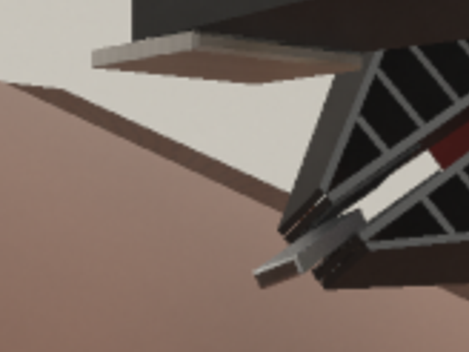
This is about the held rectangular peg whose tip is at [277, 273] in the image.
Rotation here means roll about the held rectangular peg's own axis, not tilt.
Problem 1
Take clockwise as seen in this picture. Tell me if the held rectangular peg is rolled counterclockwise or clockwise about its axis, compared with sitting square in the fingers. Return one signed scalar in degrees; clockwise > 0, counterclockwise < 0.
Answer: 18

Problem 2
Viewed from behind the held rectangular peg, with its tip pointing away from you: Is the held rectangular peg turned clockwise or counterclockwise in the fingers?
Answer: Counterclockwise

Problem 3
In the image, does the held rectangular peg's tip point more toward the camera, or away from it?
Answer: Toward
